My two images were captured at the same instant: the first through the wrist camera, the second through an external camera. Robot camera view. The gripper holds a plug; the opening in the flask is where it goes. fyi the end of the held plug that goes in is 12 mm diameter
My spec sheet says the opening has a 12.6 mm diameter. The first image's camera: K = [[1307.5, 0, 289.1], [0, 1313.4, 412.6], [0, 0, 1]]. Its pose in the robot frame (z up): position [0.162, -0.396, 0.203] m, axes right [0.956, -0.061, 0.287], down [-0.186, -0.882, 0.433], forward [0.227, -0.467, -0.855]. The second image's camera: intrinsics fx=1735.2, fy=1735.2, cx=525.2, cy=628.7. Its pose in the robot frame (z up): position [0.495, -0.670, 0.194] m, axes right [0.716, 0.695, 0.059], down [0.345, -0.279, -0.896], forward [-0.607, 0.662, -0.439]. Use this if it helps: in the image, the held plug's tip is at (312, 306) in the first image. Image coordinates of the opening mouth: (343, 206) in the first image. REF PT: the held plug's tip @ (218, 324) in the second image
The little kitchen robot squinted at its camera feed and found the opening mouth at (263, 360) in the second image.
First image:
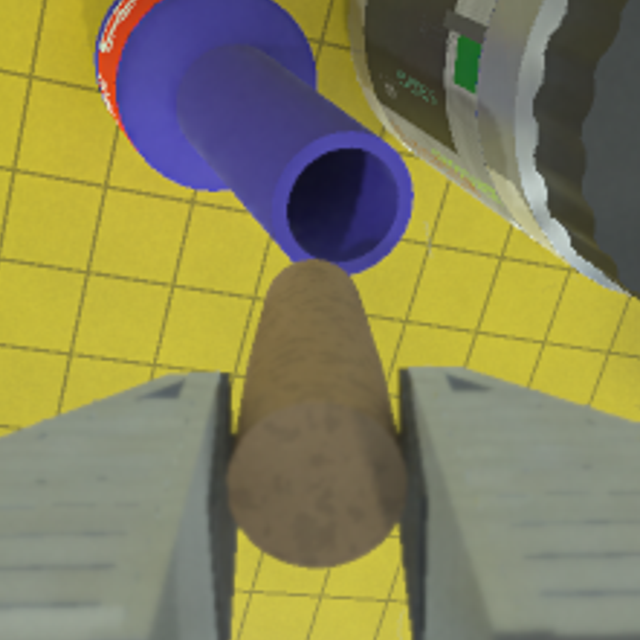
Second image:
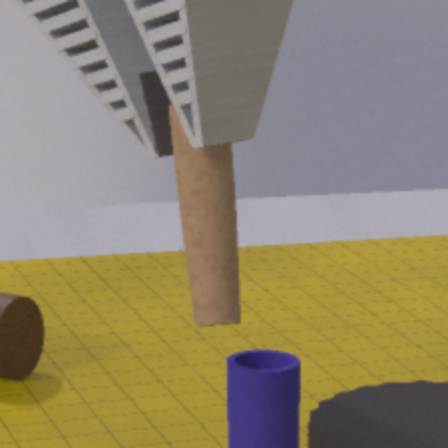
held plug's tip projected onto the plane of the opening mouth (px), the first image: (290, 279)
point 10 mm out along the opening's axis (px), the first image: (375, 236)
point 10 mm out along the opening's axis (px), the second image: (263, 316)
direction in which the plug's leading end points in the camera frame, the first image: [0.01, -0.35, 0.94]

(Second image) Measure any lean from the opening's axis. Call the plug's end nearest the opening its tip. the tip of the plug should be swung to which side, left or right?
left

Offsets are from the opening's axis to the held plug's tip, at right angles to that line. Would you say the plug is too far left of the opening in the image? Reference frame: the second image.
Yes
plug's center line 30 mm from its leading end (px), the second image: (205, 182)
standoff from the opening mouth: 7.8 mm
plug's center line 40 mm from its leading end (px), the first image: (316, 455)
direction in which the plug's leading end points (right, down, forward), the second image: [0.06, 0.99, 0.16]

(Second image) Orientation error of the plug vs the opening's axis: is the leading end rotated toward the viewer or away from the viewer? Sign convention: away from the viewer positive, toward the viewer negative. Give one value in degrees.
-18
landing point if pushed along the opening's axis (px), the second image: (218, 359)

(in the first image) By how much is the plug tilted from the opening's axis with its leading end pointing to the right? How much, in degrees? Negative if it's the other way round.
17

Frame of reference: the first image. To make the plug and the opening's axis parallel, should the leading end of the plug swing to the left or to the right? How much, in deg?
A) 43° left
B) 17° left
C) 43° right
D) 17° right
B

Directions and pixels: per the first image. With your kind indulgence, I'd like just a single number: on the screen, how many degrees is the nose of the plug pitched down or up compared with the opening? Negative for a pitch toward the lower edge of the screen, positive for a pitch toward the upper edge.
-6°

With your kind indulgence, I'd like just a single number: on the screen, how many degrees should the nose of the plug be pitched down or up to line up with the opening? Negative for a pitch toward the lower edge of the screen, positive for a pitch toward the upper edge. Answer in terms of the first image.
+6°
